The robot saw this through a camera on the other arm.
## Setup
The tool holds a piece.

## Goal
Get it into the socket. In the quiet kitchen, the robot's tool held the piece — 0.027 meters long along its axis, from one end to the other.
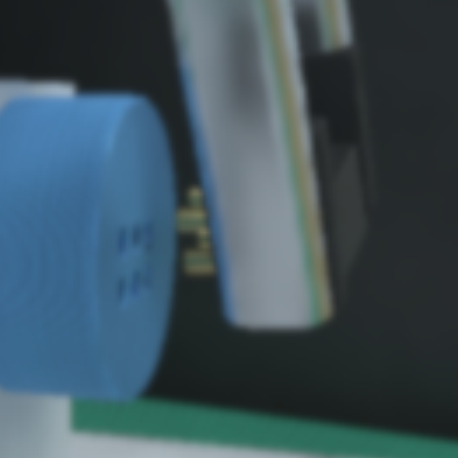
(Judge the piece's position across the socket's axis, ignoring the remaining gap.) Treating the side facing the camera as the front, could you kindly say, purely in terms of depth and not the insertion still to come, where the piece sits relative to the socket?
Behind it

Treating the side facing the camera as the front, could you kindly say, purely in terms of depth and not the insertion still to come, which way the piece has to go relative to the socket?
Toward the front

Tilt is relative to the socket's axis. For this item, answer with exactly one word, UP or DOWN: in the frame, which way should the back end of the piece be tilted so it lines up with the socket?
DOWN

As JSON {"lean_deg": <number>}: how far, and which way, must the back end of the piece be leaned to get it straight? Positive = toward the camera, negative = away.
{"lean_deg": -9}

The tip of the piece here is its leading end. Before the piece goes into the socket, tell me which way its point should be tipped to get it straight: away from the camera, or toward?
Toward

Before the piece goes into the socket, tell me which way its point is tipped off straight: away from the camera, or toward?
Away

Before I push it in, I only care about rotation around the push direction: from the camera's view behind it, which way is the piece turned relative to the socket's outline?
Counterclockwise

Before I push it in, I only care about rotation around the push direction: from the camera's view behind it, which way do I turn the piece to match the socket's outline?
Clockwise

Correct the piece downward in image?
Yes

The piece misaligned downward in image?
No
